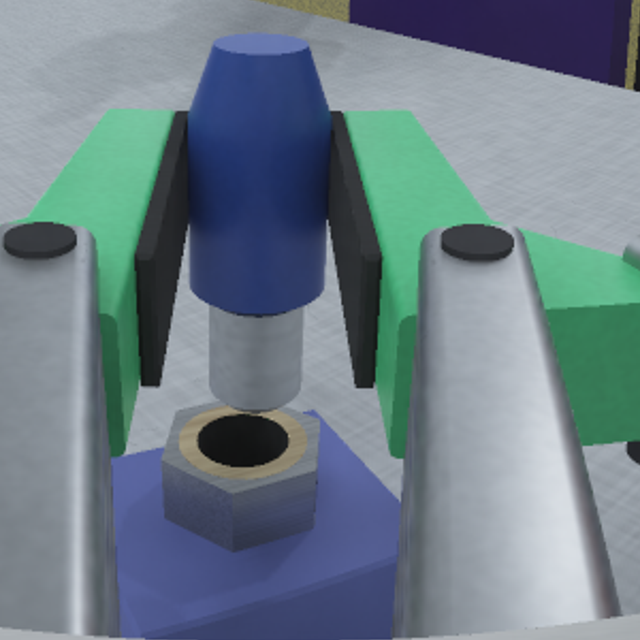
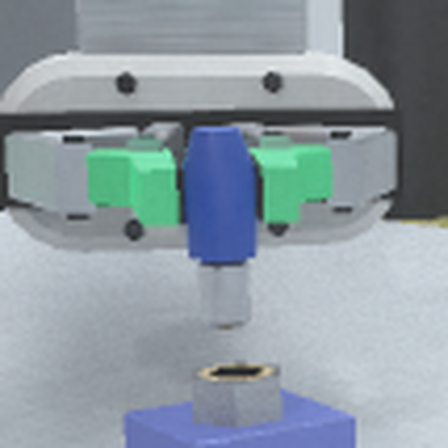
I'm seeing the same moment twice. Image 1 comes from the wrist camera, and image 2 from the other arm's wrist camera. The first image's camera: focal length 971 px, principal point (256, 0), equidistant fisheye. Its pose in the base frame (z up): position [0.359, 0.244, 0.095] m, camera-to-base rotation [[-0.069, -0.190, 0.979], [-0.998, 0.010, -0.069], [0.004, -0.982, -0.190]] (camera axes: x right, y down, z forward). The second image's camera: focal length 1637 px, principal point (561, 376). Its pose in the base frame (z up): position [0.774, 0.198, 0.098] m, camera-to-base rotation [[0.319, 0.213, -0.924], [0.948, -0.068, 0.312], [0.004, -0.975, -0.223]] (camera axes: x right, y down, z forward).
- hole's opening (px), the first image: (242, 440)
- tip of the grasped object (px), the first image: (254, 395)
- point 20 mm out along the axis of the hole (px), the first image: (242, 289)
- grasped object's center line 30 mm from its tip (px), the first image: (259, 132)
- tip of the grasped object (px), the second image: (226, 325)
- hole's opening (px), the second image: (236, 372)
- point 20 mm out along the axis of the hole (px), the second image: (232, 272)
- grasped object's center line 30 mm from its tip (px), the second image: (218, 174)
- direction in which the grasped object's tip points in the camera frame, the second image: [0.00, 0.97, 0.24]
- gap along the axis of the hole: 9 mm
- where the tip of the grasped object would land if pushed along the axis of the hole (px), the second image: (228, 368)
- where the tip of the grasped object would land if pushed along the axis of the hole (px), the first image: (254, 459)
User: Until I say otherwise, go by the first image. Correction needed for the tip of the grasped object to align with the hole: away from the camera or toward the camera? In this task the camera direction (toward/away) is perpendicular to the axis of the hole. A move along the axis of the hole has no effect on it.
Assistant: away
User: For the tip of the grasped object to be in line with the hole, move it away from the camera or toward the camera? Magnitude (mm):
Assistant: away, 4 mm
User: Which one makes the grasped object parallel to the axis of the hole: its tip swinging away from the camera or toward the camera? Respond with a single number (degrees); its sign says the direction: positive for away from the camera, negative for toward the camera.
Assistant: 0.6
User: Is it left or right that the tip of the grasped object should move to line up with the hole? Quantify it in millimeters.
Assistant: left, 1 mm
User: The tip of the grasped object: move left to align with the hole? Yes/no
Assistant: yes
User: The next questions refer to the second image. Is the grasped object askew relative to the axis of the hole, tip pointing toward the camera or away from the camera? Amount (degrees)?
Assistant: away, 0.7°
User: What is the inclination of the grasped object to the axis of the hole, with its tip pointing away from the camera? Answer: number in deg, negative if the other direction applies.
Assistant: 0.7
